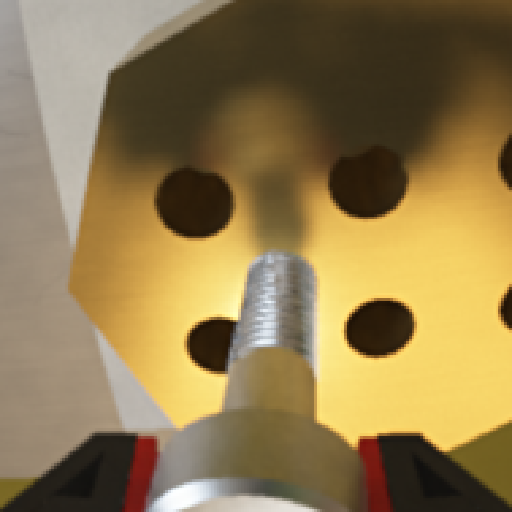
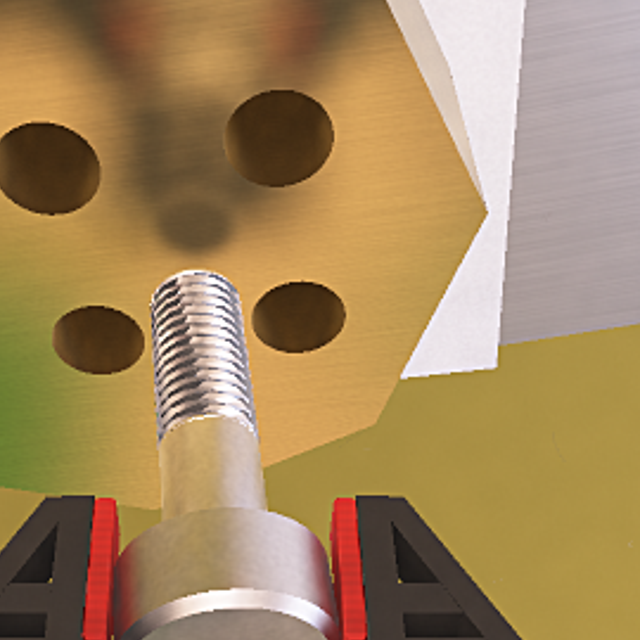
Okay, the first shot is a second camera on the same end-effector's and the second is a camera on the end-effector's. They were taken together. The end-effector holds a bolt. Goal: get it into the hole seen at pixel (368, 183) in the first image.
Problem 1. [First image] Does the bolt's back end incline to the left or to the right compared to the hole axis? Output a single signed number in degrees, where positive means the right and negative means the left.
-4
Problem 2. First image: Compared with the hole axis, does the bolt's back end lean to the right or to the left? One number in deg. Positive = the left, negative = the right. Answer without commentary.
4
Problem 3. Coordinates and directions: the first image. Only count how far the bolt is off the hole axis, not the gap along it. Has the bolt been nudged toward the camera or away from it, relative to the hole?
Away from it
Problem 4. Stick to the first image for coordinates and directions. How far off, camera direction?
11.0 mm too far from the camera.
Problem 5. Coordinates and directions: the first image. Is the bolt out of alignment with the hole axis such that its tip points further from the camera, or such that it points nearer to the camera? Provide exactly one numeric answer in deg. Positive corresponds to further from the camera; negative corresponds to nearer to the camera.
-1
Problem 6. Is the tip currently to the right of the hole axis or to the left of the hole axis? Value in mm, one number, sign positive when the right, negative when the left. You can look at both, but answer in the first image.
-16.3
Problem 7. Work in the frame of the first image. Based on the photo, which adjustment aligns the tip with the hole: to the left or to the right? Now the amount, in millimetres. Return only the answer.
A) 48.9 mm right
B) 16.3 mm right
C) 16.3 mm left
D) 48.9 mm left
B
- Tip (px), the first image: (281, 280)
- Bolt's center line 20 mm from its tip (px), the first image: (274, 354)
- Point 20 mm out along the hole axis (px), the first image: (386, 237)
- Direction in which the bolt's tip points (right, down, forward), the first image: [0.08, -0.27, 0.96]
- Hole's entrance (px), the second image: (98, 341)
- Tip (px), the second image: (195, 303)
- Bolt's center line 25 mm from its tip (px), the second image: (208, 443)
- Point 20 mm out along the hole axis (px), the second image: (90, 445)
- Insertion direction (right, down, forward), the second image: [-0.02, -0.79, 0.61]
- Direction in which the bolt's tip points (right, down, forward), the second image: [-0.08, -0.77, 0.63]
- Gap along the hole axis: 7.8 mm
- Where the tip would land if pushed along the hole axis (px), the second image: (194, 264)
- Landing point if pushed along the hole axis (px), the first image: (281, 257)
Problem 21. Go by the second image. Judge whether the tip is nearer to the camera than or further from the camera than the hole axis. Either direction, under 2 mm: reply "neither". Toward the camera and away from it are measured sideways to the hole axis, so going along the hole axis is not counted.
Nearer
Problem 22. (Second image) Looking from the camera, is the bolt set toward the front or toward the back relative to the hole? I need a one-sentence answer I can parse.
It is set toward the front.
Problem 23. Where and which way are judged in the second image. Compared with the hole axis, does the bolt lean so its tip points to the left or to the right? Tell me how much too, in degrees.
3° left
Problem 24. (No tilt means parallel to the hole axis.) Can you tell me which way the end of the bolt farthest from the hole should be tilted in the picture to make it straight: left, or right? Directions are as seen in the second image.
Left
